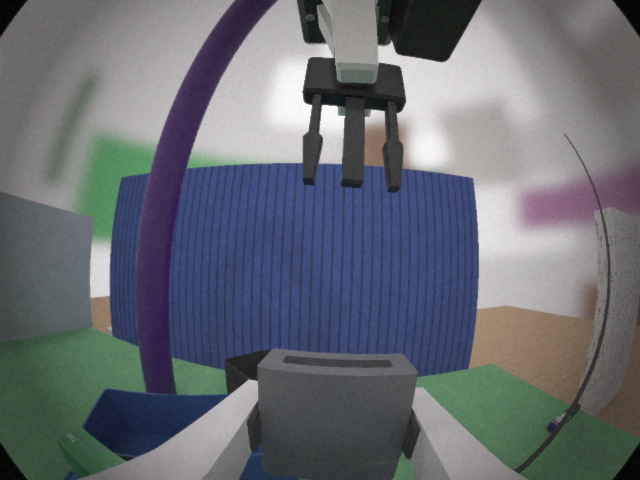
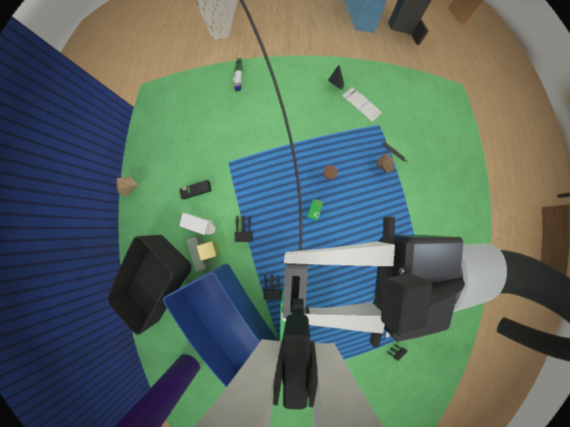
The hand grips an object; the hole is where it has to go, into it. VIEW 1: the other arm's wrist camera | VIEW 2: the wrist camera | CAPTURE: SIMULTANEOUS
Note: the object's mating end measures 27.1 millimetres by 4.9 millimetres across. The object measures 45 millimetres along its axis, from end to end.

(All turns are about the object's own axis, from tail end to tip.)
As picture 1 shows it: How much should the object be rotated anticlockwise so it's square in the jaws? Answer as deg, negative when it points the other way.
3.2
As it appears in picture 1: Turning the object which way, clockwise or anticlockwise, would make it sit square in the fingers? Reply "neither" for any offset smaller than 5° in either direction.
neither
